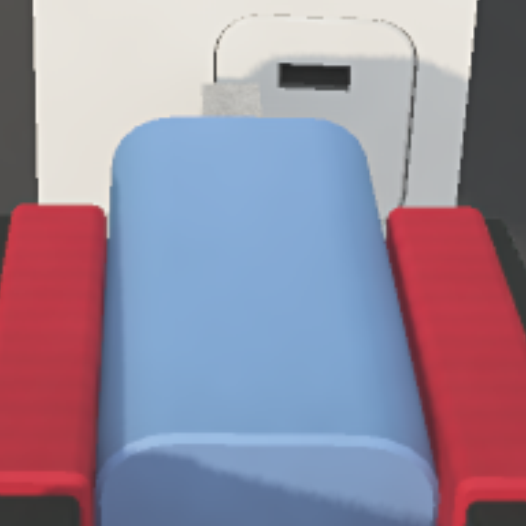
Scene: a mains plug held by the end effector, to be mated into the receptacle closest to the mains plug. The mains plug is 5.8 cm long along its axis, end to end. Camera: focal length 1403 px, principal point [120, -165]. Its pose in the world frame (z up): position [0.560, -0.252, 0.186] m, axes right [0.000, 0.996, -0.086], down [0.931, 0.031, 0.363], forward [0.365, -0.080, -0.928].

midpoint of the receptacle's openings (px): [311, 125]
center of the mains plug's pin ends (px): [228, 135]
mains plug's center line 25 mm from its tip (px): [240, 289]
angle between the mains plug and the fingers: 3 deg
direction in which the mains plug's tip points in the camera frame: [0.03, -0.40, 0.92]
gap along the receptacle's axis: 1.7 mm
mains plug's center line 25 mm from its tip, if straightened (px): [225, 281]
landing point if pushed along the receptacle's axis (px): [228, 127]
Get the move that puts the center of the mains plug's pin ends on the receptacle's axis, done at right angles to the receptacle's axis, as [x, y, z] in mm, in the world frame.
[-0.7, 9.3, 0.0]
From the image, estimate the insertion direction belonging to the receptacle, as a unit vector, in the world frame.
[0.00, 0.00, -1.00]
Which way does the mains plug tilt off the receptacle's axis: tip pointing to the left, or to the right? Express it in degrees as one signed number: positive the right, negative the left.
-3
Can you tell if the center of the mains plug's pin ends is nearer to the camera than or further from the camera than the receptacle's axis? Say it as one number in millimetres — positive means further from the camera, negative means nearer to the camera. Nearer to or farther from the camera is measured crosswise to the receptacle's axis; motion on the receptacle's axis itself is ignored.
0.1
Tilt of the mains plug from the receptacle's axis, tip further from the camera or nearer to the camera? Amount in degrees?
nearer, 2 deg
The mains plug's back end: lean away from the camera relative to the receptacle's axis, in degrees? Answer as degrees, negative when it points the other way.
2
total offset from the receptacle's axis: 9.3 mm
